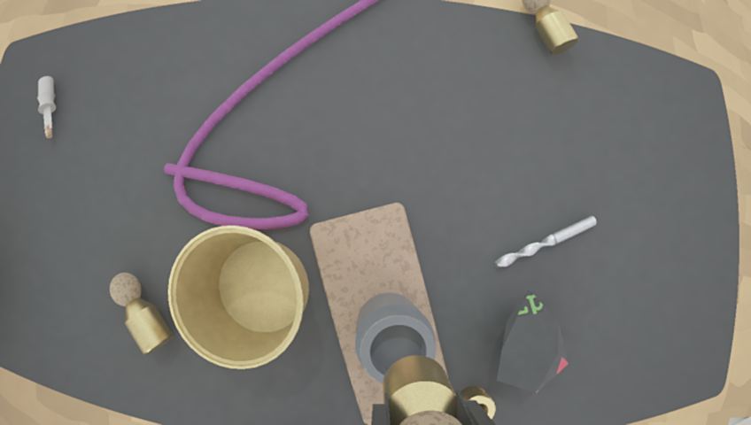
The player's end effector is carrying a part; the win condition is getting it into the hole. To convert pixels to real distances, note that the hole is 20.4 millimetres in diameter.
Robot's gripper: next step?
Tilt the part's rear end 3° to the right and 4° toward the viewer, pivoting on its leading end. Move the part 1.5 mm to the left and 5.7 mm toward the viewer. Then guide it straight in.
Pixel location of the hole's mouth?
(398, 352)
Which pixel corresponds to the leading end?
(415, 384)
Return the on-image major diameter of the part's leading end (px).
62 px
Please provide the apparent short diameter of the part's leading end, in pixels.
53 px
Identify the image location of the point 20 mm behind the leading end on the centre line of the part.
(422, 416)
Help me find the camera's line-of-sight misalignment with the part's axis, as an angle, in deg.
27°
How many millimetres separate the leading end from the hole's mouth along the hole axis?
20.7 mm
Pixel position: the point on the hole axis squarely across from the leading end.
(404, 370)
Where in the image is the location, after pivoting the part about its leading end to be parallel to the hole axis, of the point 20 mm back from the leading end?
(425, 409)
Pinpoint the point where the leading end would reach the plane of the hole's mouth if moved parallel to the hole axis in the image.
(407, 364)
